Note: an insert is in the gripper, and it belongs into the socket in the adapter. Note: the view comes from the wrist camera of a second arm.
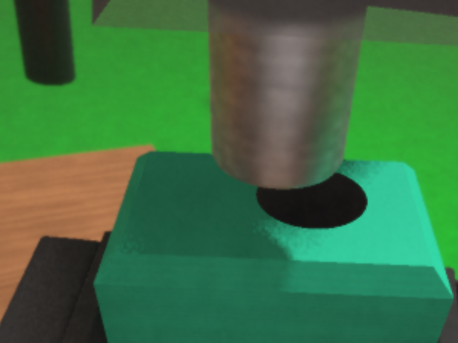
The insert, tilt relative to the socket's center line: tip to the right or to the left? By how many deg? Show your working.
Tip at [277, 155]
10 mm back along its center line: [286, 8]
If it were straight, that would be at [285, 9]
The difference has a component of 0.7 px to the right
At about 15.74 px/mm, that's 0.7 / 15.74 = 0.0 mm
Its rear end leans asin(0.0 / 10) = 0° that way
Answer: 0°
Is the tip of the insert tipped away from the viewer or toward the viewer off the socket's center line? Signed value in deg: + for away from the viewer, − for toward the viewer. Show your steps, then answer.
If it were straight, the insert would be seen about 62° from end-on
It's seen about 63° from end-on
Its rear end leans 63 - 62 = 1° away from the viewer, so its tip points toward the viewer
Answer: -1
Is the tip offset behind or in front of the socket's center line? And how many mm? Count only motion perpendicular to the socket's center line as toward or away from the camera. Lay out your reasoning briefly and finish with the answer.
Tip at [277, 155], socket at [311, 196]
Gap along the axis ≈ 6.8 mm
Pushed straight in, it lands at [272, 229]
Its miss has a component of 36.6 px toward the viewer
Scale that way ≈ 6.42 px/mm
Offset = 36.6 / 6.42 = 5.7 mm
Answer: In front, 5.7 mm
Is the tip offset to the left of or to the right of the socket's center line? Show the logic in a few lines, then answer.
Tip at [277, 155], socket at [311, 196]
Gap along the axis ≈ 6.8 mm
Pushed straight in, it lands at [272, 229]
Its miss has a component of 35.8 px to the left
Scale that way ≈ 11.28 px/mm
Offset = 35.8 / 11.28 = 3.2 mm
Answer: Left
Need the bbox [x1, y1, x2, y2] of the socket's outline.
[256, 167, 367, 229]
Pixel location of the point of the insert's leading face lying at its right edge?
[339, 160]
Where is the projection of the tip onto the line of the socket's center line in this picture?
[319, 124]
